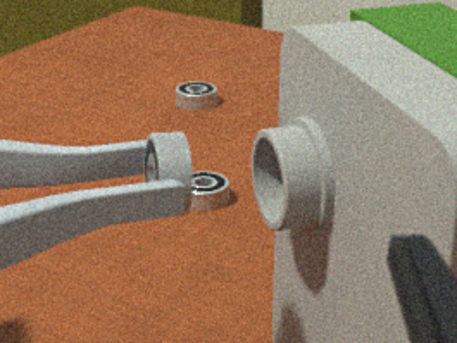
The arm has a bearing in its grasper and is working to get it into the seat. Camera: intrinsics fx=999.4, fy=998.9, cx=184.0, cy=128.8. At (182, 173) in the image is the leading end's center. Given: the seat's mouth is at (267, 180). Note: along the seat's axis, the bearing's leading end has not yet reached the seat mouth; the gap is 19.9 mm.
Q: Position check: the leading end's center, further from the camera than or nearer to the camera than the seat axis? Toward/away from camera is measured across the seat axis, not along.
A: Further

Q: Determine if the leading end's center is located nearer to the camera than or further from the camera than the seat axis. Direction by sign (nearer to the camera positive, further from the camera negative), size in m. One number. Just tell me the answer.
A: -0.0045

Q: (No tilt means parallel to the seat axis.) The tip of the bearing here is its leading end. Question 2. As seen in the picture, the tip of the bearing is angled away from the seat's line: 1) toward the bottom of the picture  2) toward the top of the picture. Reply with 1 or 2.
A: 1

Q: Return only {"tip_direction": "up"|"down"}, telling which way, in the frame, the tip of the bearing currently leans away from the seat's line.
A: {"tip_direction": "down"}

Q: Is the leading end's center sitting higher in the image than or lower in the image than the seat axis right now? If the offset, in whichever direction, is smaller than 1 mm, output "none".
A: Higher

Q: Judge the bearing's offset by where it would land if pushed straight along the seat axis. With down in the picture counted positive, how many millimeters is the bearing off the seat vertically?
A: -4.2 mm
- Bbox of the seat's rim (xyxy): [253, 137, 283, 223]
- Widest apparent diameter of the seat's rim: 86 px
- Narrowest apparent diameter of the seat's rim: 28 px
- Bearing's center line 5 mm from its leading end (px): (162, 174)
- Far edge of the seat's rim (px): (254, 181)
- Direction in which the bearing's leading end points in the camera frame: [0.97, -0.04, 0.22]
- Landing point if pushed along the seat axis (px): (259, 164)
